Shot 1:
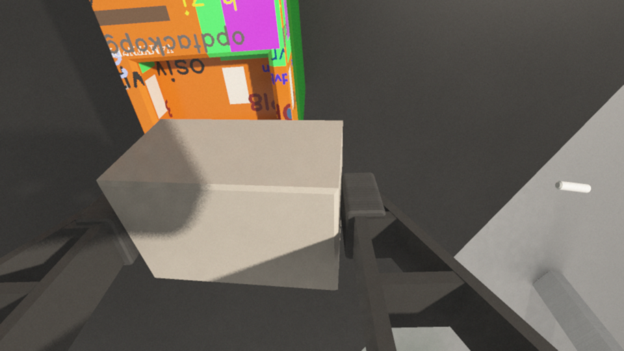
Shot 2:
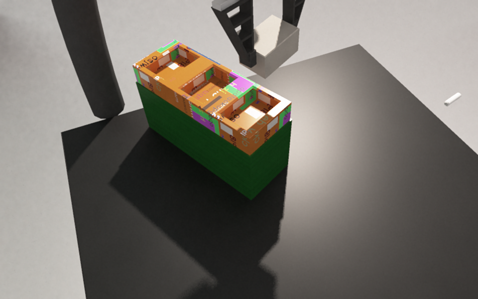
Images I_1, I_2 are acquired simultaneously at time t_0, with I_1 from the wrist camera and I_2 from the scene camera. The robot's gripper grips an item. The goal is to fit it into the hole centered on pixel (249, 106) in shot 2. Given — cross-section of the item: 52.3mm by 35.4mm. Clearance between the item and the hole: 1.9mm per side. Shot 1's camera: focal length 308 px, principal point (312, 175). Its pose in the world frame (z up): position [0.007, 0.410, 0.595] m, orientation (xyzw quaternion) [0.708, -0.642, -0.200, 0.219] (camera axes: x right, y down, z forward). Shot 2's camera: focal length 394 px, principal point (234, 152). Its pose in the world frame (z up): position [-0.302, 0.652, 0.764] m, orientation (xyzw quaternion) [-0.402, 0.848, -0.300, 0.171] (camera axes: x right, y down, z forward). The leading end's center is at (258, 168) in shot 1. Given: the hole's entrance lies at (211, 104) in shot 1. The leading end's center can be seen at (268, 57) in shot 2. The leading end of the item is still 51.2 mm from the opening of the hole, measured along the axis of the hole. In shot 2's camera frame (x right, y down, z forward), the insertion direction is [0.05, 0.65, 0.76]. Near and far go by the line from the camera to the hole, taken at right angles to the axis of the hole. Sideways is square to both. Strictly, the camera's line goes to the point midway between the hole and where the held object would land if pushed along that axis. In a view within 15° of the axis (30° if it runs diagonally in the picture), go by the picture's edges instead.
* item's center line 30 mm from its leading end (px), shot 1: (228, 243)
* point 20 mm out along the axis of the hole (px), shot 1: (198, 123)
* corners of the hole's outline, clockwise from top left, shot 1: (134, 63), (267, 54), (279, 139), (165, 145)
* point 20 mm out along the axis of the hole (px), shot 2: (249, 93)
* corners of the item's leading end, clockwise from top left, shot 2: (240, 64), (272, 38), (296, 51), (265, 78)
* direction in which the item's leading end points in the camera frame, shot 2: [0.08, 0.55, 0.83]
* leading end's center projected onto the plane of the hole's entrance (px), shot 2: (268, 94)
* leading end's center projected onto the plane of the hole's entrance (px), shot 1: (275, 106)

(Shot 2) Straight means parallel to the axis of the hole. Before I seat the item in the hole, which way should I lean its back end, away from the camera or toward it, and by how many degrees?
Away from the camera, by 6.8 degrees.

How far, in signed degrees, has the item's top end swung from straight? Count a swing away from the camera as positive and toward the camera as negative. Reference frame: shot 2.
-6.8°

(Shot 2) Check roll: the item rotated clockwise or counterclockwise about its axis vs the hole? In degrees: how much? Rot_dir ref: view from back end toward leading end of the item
clockwise, 1.3°

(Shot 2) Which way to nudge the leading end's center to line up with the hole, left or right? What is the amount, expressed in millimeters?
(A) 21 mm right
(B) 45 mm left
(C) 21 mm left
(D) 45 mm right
C

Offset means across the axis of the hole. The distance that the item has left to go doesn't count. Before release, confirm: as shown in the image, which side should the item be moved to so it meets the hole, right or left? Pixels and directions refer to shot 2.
Left

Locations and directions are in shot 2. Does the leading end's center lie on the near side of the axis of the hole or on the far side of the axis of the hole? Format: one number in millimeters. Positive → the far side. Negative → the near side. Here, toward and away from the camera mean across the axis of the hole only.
20

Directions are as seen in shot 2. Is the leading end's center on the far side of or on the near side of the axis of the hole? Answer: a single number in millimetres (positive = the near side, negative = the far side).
-20
